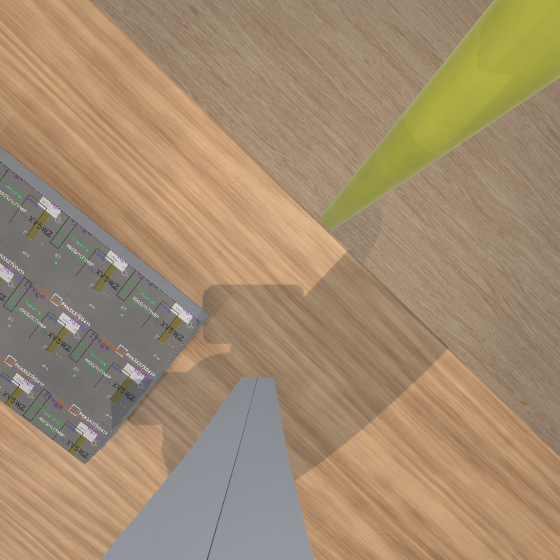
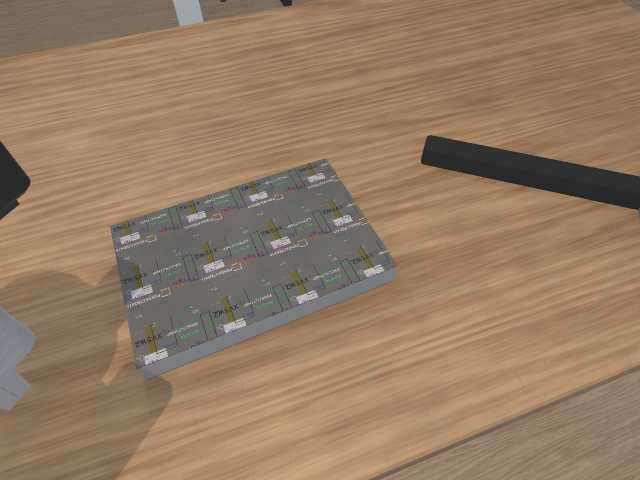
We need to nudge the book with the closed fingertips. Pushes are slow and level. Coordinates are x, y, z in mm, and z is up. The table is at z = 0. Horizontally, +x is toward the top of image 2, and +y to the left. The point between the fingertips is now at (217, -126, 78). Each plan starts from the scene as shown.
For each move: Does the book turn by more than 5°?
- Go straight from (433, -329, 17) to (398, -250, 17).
Yes.
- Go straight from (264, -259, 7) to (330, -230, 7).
No.
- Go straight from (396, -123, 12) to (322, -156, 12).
Yes.
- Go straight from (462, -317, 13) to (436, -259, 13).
Yes.
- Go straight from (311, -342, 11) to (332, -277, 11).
Yes.
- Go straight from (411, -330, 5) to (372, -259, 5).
No.
